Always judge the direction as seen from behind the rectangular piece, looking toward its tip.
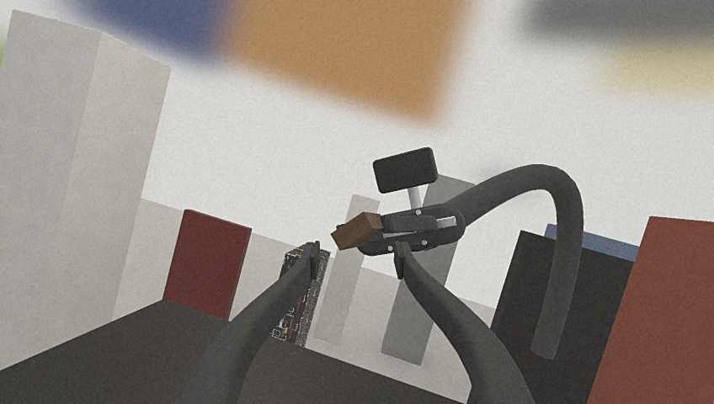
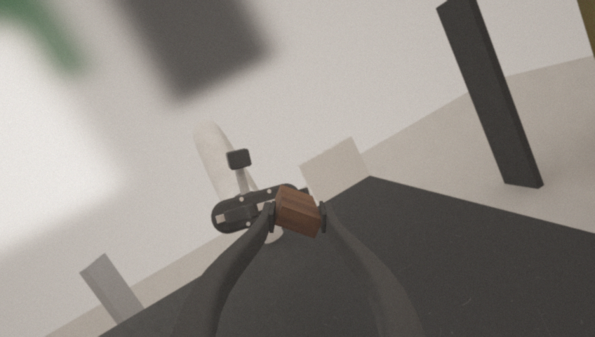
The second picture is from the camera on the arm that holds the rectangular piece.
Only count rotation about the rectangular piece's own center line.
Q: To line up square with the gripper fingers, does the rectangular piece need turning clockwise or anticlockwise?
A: Anticlockwise

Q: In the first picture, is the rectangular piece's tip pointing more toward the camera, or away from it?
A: Toward
